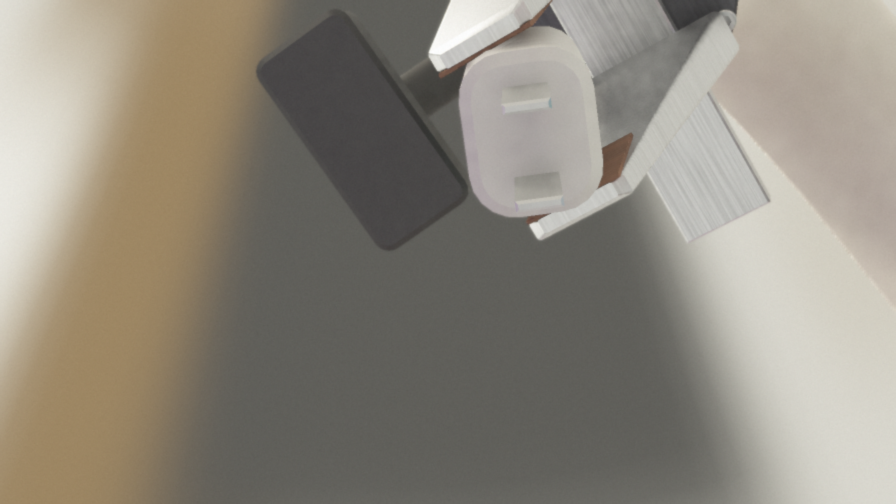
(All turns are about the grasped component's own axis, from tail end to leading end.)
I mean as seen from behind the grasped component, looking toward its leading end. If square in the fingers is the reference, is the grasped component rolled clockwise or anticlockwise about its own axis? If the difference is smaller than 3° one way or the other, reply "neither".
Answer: Anticlockwise

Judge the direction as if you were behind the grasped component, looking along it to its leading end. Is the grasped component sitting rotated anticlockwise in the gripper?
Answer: Yes
